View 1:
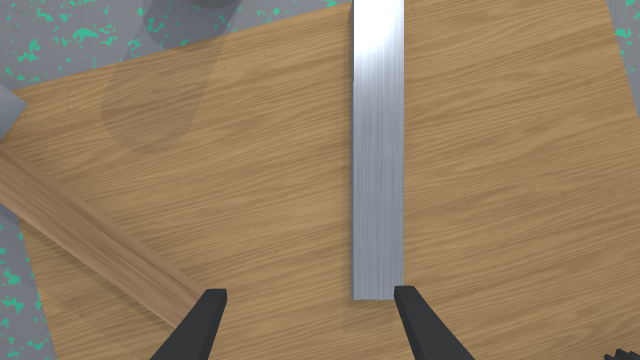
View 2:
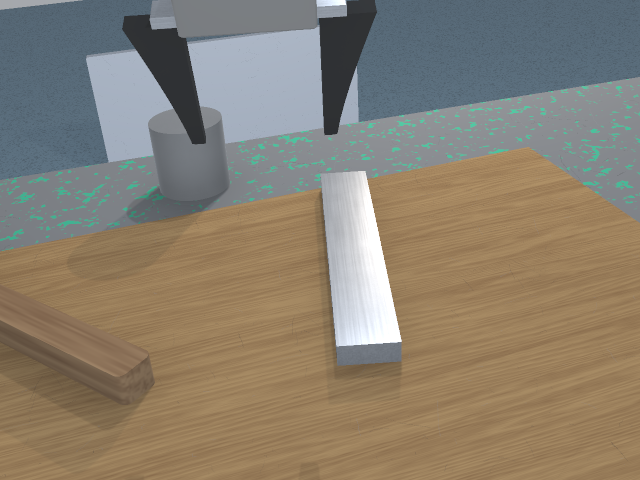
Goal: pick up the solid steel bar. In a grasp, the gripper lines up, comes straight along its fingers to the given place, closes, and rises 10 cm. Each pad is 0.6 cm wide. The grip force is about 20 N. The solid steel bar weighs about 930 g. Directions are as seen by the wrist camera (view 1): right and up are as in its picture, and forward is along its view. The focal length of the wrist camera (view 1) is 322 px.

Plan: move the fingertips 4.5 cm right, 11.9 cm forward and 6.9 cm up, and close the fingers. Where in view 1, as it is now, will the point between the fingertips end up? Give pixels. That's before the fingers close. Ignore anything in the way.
(375, 145)

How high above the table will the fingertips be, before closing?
0.9 cm

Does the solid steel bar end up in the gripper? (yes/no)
yes
